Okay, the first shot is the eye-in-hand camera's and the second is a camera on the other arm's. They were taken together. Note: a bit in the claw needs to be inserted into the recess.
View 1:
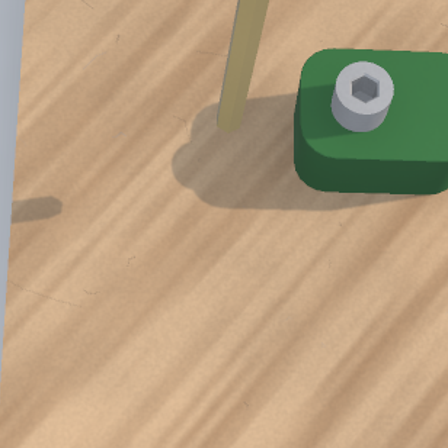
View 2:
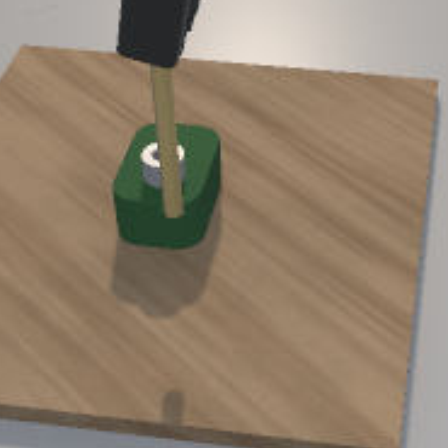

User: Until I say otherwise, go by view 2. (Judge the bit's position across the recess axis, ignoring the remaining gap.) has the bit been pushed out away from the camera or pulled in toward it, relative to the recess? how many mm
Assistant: pulled in toward the camera, 25.7 mm
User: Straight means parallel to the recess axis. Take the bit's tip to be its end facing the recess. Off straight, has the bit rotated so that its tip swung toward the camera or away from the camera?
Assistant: Toward the camera
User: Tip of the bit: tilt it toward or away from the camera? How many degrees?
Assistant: Away, 5.1°
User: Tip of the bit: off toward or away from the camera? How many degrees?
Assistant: Toward, 5.1°
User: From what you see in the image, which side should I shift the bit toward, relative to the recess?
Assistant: The left
